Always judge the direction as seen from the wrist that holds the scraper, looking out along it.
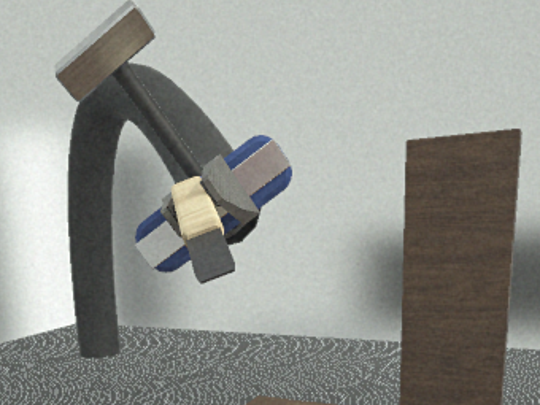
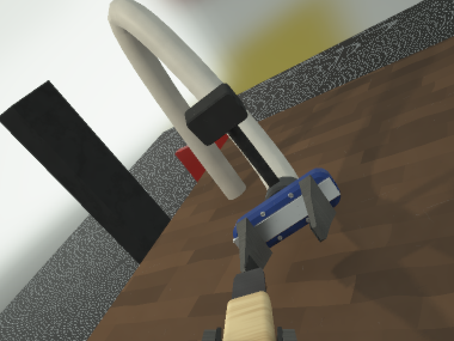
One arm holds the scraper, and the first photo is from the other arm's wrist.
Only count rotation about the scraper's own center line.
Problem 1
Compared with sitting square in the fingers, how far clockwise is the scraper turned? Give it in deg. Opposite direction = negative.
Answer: -16
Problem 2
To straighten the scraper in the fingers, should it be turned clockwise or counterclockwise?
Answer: clockwise
